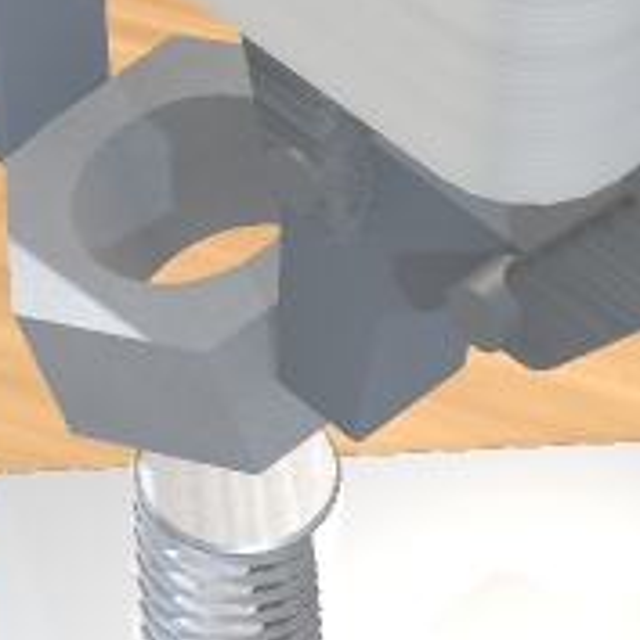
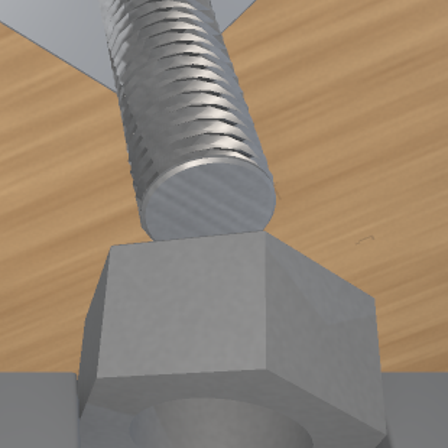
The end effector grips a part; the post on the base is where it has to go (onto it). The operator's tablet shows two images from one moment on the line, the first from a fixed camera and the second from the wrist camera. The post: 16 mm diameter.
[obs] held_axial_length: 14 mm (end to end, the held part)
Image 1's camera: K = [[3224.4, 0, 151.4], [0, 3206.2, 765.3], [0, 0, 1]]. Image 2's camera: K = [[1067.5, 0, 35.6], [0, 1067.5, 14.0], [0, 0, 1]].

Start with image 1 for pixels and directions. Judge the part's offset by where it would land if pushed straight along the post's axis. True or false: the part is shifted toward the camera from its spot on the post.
False
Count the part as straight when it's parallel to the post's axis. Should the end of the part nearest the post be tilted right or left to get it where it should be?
left
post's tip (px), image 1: (237, 467)
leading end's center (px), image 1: (241, 315)
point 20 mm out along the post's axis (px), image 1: (245, 288)
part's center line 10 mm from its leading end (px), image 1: (204, 222)
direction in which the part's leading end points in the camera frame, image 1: [0.27, 0.52, 0.81]
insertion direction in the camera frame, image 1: [-0.01, 0.54, 0.84]
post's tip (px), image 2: (209, 211)
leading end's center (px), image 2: (222, 306)
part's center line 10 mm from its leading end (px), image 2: (220, 402)
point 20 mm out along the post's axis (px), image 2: (248, 357)
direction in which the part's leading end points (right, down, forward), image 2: [0.14, -0.71, 0.69]
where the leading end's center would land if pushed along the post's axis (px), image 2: (196, 203)
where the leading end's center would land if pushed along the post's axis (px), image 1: (235, 445)
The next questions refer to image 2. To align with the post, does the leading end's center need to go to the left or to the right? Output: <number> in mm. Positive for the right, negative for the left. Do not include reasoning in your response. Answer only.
1.2
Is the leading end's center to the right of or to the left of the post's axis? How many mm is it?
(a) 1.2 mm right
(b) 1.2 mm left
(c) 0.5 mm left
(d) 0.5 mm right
b
